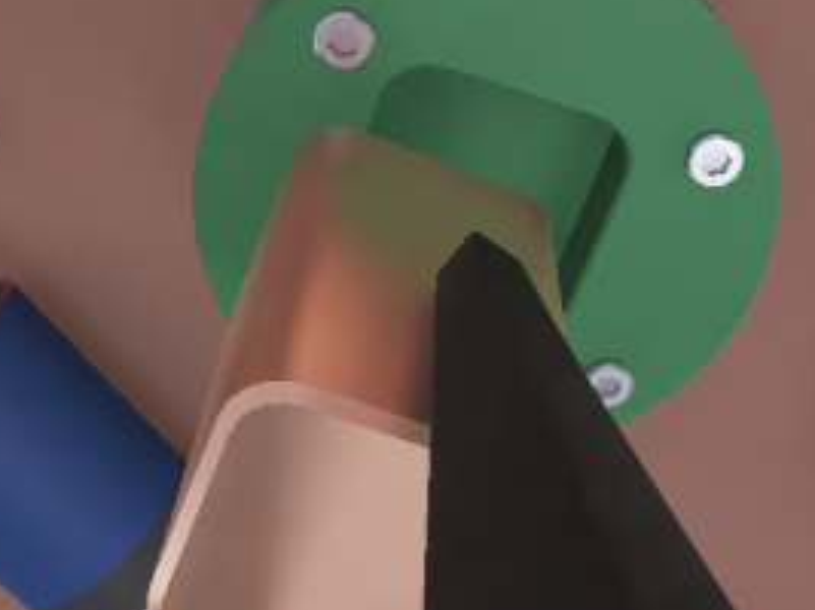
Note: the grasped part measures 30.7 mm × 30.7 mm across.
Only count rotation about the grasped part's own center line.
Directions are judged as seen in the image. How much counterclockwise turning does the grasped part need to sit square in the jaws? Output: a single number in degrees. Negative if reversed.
-15

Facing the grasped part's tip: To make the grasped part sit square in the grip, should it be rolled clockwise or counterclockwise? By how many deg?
Counterclockwise, 15°

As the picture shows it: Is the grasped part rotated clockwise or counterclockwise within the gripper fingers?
Counterclockwise

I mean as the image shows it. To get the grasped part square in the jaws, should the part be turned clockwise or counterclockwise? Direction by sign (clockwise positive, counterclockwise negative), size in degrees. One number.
15
